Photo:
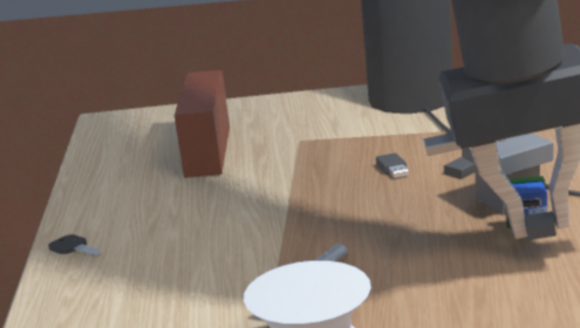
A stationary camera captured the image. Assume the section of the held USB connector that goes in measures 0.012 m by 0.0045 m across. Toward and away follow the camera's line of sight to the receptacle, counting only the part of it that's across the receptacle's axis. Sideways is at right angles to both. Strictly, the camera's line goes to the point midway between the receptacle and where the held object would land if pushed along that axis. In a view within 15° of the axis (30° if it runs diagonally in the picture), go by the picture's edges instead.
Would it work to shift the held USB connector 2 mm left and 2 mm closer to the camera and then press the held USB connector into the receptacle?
No. Swing the held USB connector's back end 6.7° right and 4.7° farther from the camera, pivoting on its leading end. Turn it 8.1° clockwise, as seen from its back end. Then make that move, and slide it straight in.

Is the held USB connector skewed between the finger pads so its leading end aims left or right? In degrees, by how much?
7.7° right
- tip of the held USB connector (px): (538, 210)
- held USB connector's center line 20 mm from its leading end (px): (540, 223)
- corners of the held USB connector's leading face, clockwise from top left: (528, 209), (546, 206), (547, 212), (529, 215)
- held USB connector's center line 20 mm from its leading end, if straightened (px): (544, 224)
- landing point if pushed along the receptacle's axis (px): (534, 204)
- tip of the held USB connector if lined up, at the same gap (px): (533, 209)
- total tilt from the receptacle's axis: 8.2°
